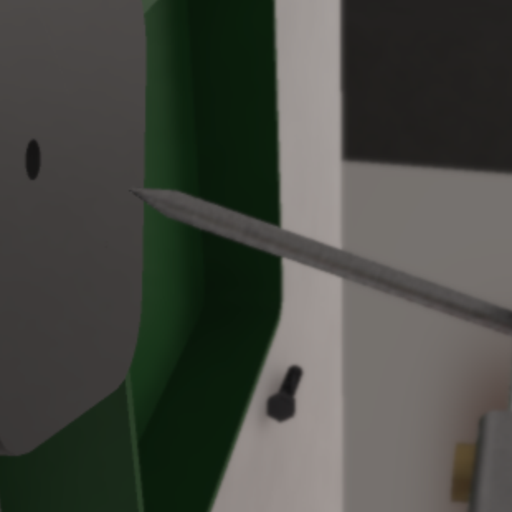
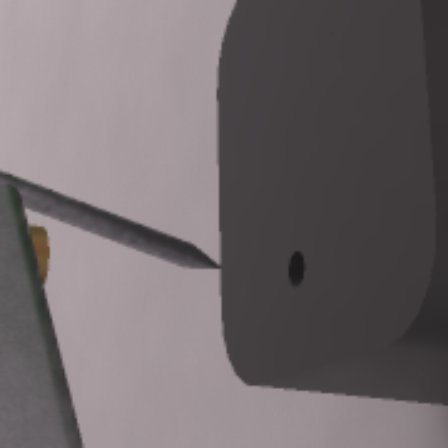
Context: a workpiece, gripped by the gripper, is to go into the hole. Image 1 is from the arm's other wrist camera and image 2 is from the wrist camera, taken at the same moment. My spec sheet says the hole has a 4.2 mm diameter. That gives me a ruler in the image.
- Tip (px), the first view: (129, 188)
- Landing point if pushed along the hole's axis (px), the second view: (305, 276)
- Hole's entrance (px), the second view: (296, 269)
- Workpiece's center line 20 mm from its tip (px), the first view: (319, 255)
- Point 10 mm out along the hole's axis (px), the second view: (211, 260)
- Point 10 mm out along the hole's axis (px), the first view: (134, 167)
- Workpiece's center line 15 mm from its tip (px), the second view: (107, 225)
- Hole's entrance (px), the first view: (33, 159)
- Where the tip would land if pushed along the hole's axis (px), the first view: (28, 181)
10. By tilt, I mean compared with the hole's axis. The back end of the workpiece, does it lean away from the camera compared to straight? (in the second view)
No
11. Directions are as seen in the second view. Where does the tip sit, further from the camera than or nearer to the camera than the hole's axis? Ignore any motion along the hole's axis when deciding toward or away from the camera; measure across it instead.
Nearer
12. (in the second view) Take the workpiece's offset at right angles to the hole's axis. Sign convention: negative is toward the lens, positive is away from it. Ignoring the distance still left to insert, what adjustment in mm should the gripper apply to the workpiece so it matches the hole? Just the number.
2
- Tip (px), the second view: (219, 267)
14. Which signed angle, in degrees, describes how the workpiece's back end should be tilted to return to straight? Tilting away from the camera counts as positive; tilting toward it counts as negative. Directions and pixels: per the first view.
-10.6°
